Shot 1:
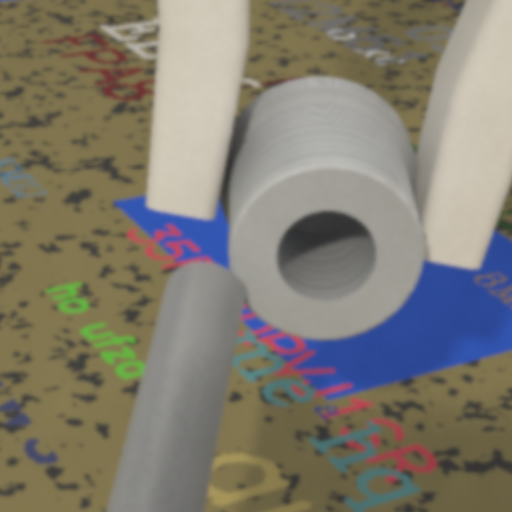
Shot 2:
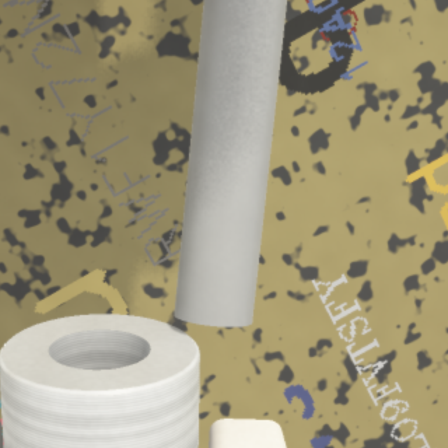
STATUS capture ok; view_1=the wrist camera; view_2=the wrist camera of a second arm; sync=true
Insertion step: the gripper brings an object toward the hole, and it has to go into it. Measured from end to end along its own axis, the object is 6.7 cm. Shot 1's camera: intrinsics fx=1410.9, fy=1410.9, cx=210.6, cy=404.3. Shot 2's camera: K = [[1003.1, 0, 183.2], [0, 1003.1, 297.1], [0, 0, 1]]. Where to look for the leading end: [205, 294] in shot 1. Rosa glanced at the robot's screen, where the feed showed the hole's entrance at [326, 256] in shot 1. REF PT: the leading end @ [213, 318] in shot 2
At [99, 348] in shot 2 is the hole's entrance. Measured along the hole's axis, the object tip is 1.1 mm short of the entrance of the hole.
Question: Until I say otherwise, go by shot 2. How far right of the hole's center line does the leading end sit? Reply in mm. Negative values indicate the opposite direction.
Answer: 12.8
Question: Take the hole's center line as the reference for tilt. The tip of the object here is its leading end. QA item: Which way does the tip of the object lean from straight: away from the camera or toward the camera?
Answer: The tip leans 10° toward the camera.
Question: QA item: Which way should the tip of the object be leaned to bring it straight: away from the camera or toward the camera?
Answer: The tip should be leaned 10° away from the camera.
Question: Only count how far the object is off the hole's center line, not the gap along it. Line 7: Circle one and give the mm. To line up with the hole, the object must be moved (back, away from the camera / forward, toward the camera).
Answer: Forward, toward the camera, 6.5 mm
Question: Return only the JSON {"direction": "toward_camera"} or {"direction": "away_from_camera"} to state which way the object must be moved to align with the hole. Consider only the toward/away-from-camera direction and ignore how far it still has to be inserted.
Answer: {"direction": "toward_camera"}
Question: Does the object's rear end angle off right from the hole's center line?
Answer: Yes
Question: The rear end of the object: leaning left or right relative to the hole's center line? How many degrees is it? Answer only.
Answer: Right, 5°
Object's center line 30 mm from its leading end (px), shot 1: [163, 476]
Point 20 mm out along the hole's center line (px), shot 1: [337, 343]
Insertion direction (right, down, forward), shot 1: [0.02, -0.53, 0.85]
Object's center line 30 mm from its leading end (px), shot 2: [239, 55]
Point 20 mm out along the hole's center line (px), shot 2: [96, 171]
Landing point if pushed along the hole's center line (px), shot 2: [213, 327]
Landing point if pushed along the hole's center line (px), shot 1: [205, 290]
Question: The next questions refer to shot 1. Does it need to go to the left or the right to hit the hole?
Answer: right
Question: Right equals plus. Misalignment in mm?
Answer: -13.9 mm
